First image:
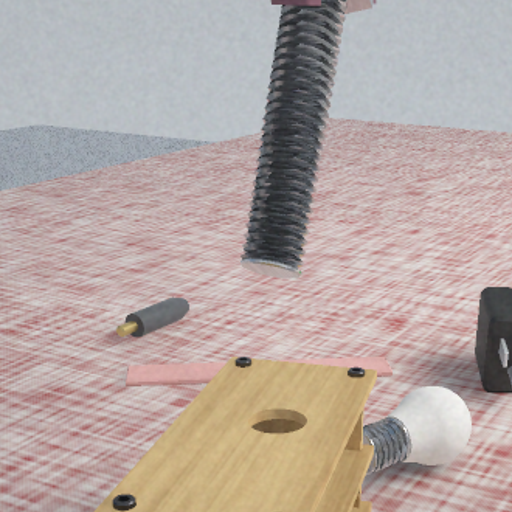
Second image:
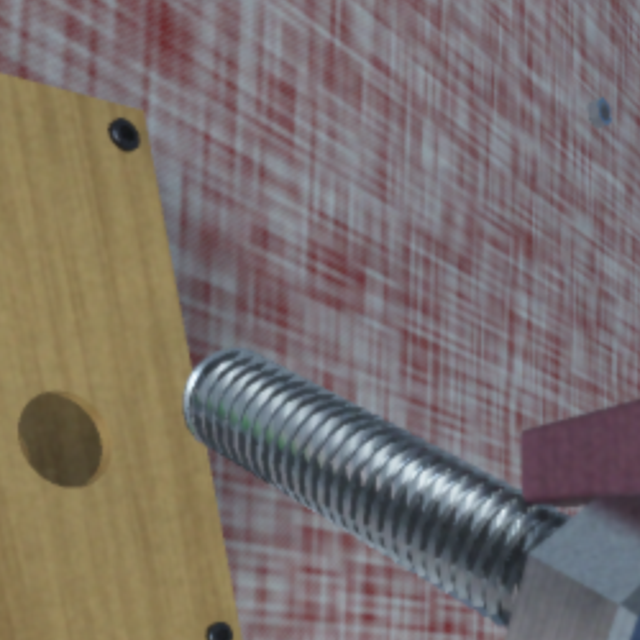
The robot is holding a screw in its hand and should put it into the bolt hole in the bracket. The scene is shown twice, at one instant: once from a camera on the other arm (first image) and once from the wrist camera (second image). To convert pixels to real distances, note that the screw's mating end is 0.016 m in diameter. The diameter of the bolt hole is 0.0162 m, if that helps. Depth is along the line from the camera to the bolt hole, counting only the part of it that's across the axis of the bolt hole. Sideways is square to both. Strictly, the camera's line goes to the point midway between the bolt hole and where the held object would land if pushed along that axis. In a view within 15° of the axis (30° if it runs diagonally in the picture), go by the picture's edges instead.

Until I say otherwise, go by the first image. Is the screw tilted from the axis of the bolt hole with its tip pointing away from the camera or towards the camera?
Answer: Towards

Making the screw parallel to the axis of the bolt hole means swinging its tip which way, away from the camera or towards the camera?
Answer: Away

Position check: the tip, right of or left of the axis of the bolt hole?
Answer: Left

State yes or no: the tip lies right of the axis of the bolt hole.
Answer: No

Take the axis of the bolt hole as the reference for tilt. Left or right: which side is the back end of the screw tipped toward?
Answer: Right

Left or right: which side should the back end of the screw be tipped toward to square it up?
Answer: Left

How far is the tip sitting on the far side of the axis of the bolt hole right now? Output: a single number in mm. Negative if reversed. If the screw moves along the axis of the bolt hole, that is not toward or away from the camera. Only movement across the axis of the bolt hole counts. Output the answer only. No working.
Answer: -1.3

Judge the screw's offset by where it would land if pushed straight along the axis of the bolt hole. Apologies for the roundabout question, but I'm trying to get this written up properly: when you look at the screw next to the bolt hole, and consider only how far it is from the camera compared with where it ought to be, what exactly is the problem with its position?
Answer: It's too close to the camera

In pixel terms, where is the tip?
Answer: (270, 271)

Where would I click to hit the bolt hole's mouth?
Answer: (277, 420)

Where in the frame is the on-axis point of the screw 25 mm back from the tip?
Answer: (287, 168)

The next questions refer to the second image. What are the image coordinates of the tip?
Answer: (228, 397)

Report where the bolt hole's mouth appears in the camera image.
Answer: (67, 439)

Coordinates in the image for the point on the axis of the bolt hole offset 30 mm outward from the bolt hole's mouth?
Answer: (179, 417)

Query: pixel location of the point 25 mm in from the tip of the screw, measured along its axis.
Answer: (340, 460)

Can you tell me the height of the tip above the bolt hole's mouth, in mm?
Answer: 41.2

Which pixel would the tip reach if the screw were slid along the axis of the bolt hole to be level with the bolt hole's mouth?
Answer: (67, 430)

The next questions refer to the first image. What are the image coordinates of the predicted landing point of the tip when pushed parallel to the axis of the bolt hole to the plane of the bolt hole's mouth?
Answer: (274, 422)
